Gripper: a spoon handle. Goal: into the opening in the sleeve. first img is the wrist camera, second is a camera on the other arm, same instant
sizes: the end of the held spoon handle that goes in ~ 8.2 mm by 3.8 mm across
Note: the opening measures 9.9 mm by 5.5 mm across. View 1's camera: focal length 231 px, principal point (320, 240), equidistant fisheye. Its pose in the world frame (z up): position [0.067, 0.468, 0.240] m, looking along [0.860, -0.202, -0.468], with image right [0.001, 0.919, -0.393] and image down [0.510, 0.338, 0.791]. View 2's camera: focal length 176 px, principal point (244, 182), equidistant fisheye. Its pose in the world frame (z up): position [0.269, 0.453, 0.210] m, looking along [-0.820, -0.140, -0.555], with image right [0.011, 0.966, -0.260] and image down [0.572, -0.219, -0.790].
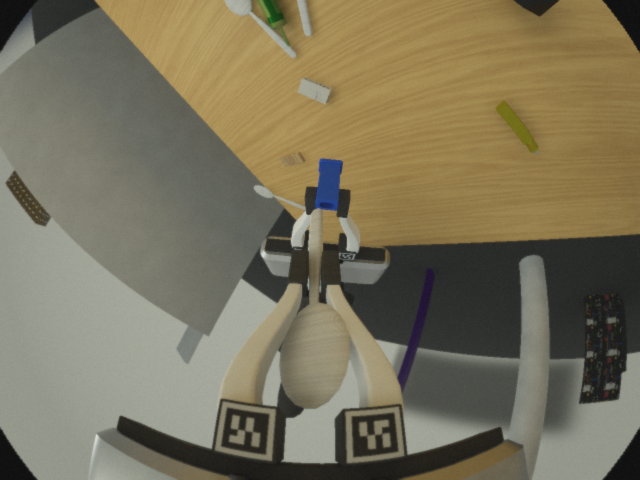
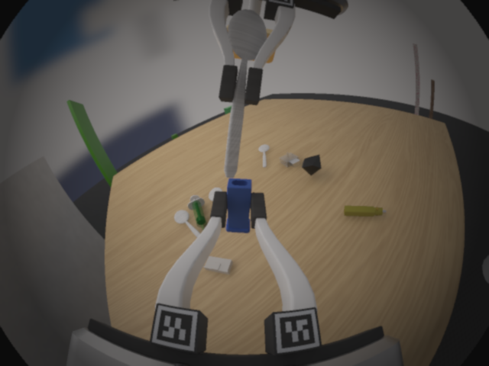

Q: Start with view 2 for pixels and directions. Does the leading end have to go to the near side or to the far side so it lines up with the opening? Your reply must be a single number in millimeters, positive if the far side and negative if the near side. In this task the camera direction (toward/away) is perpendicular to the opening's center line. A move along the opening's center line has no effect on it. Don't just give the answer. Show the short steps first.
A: View 2: leading end at (229, 177), opening at (239, 182)
View 1: leading end at (316, 210), opening at (326, 205)
Let g be the gap along the axis, d the offset away from view 2's camera, and s the offset to the right in view 2
s ≈ -5.9 mm
In view 2 it looks 3.1 mm out along the axis: 0.82 g + 0.57 d + 0.02 s = 3.1
In view 1 it looks 3.8 mm out along the axis: 0.77 g - 0.63 d - 0.04 s = 3.8
Solving: g = 4.2 mm, d = -0.5 mm
Answer: 0.5

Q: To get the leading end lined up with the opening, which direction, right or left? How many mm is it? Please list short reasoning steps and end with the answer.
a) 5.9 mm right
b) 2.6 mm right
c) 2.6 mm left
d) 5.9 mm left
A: Leading end at (229, 177), opening at (239, 182)
Gap along the axis ≈ 4.2 mm
Pushed straight in, it lands at (229, 183)
Its miss has a component of 9.8 px left
Scale that way ≈ 1.67 px/mm
Offset = 9.8 / 1.67 = 5.9 mm
Answer: a

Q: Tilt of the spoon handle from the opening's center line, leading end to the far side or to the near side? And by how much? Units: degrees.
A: 21° to the near side

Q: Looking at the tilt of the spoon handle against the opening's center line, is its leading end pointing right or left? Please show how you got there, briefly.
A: Leading end at (229, 177)
50 mm back along its center line: (240, 91)
If it were straight, that would be at (231, 88)
The difference has a component of 8.8 px right
At about 1.94 px/mm, that's 8.8 / 1.94 = 4.5 mm
Its rear end leans asin(4.5 / 50) = 5° that way, so its leading end points left
Answer: left

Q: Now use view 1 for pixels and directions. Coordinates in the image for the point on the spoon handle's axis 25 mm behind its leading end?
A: (316, 234)

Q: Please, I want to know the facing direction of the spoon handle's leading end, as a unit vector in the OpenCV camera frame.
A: [0.01, -0.62, 0.78]

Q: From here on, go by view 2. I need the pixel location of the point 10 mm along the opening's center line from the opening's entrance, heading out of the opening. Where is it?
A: (240, 168)

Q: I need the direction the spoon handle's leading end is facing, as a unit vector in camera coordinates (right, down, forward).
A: [-0.12, 0.96, 0.24]

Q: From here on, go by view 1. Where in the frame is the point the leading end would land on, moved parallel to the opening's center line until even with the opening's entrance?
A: (317, 205)
